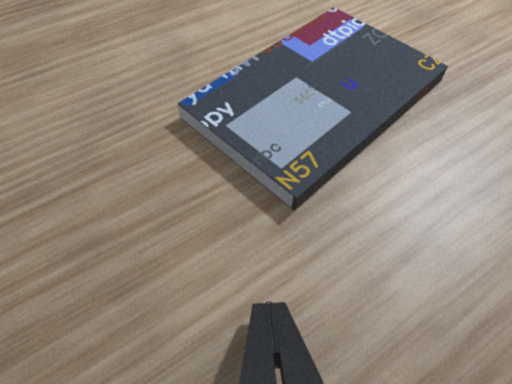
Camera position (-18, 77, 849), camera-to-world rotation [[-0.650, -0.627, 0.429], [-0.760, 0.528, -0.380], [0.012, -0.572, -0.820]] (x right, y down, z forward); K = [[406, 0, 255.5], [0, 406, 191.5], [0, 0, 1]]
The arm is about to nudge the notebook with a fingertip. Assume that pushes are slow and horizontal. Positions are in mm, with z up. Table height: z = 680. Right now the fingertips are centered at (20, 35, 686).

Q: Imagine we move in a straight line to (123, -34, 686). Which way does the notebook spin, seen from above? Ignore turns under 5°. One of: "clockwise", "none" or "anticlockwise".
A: clockwise

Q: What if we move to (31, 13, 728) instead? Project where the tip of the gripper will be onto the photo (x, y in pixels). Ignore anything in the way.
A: (299, 207)
